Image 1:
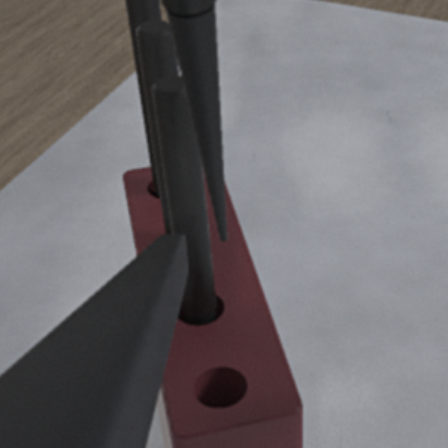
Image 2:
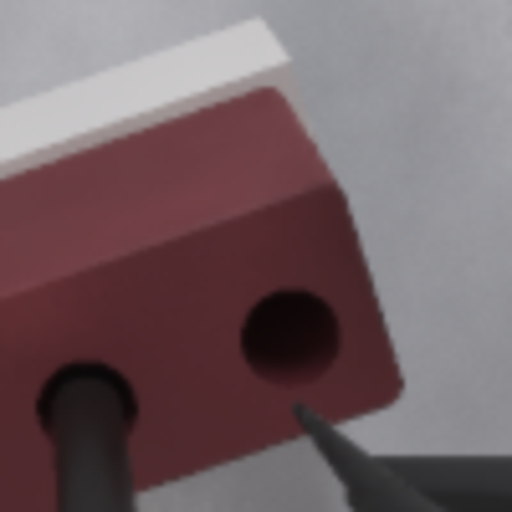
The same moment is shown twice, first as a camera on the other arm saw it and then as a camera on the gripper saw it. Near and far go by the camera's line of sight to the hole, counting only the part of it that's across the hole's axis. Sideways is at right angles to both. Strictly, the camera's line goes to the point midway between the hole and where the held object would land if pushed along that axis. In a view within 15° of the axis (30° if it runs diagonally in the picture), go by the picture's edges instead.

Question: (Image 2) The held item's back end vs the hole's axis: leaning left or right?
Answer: Right
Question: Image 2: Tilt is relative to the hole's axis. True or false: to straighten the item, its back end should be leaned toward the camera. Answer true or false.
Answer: true
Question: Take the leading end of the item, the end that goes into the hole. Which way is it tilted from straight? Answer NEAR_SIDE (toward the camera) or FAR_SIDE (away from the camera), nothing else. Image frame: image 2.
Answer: NEAR_SIDE
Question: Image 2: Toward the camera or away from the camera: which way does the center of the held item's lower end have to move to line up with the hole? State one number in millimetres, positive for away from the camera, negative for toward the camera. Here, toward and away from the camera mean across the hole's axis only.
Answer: 4.2
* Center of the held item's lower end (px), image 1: (223, 238)
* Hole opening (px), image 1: (220, 387)
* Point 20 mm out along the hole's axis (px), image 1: (213, 325)
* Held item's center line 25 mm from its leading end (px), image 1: (210, 147)
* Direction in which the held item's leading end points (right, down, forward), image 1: [0.03, 0.64, 0.77]
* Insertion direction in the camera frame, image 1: [0.01, 0.76, 0.65]
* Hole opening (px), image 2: (290, 338)
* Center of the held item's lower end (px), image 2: (298, 409)
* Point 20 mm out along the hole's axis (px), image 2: (308, 382)
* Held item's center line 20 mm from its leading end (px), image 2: (352, 465)
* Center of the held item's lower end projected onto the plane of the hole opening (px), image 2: (262, 313)
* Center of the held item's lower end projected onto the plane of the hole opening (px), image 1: (236, 375)
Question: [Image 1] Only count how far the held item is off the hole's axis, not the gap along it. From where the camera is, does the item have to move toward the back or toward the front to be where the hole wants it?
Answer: front
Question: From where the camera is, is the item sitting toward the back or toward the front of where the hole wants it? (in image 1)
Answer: back
